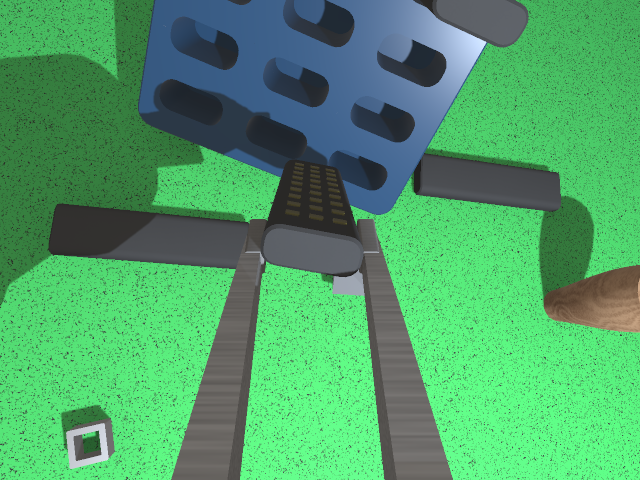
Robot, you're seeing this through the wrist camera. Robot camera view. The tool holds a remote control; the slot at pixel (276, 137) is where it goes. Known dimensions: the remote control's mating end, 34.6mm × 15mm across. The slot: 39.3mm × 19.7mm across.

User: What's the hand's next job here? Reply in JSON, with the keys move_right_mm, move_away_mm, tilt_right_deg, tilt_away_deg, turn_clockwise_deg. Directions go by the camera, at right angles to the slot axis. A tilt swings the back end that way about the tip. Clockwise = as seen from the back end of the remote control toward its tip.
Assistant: {"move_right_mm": -28.0, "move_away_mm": -6.1, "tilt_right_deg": -1, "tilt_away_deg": 15, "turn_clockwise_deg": 11}
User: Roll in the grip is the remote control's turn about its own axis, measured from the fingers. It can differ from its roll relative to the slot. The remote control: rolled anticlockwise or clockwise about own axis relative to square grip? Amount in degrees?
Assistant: Clockwise, 11 degrees
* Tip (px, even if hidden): (312, 175)
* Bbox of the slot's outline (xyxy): [245, 115, 307, 158]
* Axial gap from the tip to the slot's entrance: 21 mm
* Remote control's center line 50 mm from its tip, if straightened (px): (302, 216)
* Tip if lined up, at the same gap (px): (270, 150)
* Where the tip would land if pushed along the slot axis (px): (315, 161)
